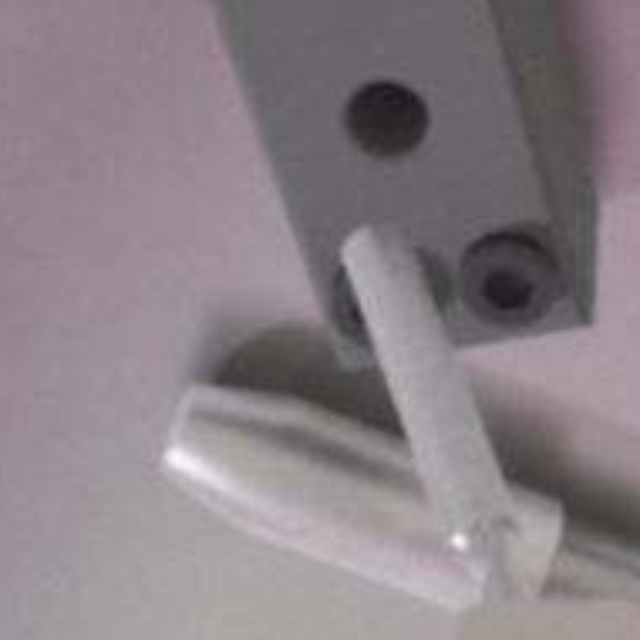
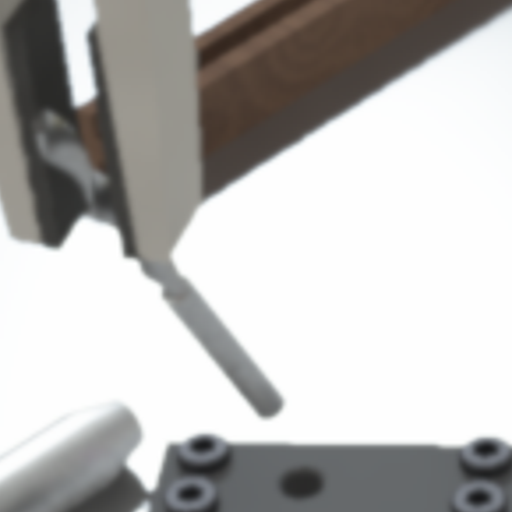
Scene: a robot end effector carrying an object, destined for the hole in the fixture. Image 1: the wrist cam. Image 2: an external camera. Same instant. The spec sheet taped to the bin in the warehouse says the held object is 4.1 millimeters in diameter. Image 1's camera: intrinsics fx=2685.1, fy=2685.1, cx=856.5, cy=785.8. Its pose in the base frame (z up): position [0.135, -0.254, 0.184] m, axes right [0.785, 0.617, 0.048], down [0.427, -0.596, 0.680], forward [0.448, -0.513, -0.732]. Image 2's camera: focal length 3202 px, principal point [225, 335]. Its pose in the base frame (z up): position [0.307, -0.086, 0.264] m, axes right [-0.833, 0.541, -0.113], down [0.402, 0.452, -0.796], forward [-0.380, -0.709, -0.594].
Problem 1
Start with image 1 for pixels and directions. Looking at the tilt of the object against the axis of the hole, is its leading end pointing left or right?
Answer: Left
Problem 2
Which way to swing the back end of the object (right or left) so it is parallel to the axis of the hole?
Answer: Left
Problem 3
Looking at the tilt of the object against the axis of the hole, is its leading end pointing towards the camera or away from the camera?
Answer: Towards
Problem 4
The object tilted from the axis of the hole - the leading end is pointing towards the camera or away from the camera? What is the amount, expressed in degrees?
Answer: Towards, 12°
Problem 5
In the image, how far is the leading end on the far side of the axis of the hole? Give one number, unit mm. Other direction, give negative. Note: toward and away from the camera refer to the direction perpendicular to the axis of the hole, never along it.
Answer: 2.5
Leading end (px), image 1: [374, 243]
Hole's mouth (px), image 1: [388, 121]
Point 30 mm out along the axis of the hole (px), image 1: [344, 400]
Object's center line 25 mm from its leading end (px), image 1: [496, 568]
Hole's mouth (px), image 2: [301, 482]
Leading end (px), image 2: [272, 409]
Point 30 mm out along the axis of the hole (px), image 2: [274, 269]
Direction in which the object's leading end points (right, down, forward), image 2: [0.46, 0.57, 0.68]
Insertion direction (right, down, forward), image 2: [0.11, 0.80, 0.59]
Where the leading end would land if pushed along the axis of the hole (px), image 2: [282, 478]
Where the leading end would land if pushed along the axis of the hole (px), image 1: [388, 157]
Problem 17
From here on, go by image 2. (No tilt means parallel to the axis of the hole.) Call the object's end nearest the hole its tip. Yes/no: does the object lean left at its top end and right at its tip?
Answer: yes
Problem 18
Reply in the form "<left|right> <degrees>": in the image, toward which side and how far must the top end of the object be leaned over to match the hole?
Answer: right 22
